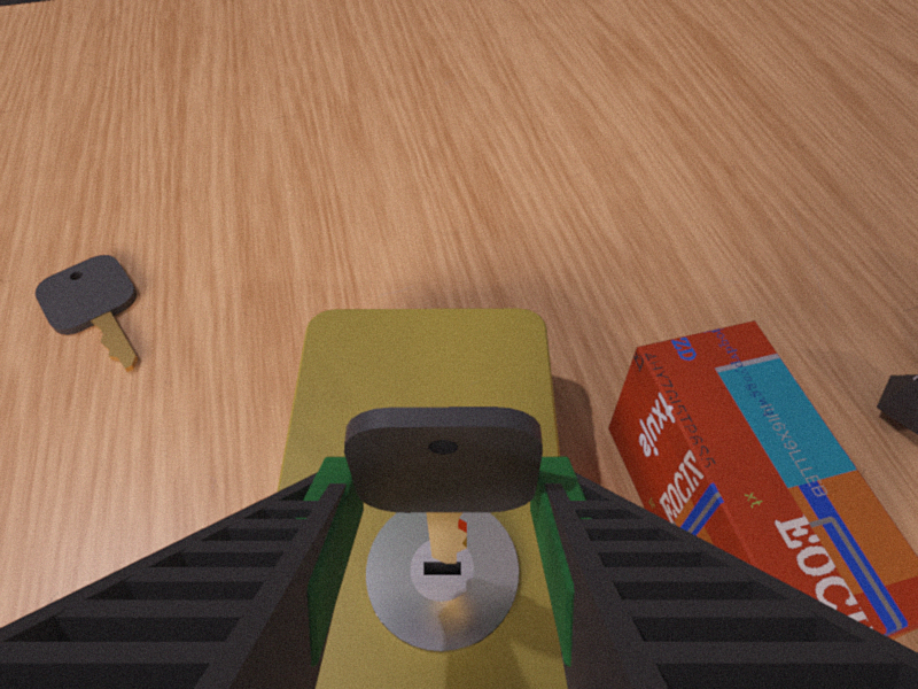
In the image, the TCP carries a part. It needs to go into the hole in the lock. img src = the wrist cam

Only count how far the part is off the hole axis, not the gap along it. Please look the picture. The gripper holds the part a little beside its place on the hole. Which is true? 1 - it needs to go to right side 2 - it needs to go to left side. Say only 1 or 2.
2
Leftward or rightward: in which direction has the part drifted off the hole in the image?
Rightward
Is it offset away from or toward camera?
Toward
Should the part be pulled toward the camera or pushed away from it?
pushed
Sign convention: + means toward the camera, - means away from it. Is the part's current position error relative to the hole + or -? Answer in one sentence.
The error is +.
